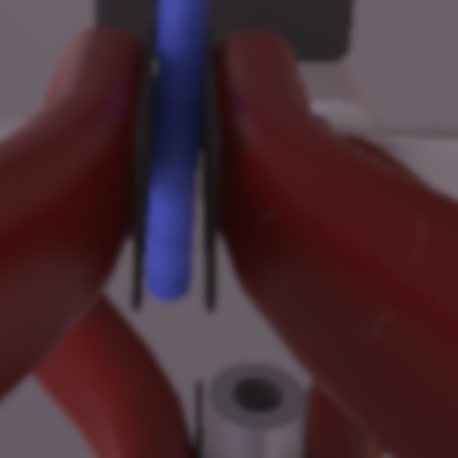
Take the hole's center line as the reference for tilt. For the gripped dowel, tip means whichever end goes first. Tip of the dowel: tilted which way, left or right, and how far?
2° to the left
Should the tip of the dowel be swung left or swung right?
It should be swung right.
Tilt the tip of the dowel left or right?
Right
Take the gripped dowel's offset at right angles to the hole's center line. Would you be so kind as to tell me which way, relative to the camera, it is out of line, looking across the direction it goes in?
Away from the camera
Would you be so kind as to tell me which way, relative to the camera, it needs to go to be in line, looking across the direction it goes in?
Toward the camera
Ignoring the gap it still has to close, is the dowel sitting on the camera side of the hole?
No
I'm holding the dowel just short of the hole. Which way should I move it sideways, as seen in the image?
Right.
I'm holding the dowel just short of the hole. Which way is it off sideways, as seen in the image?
Left.
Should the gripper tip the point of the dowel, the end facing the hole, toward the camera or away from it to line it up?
Toward the camera
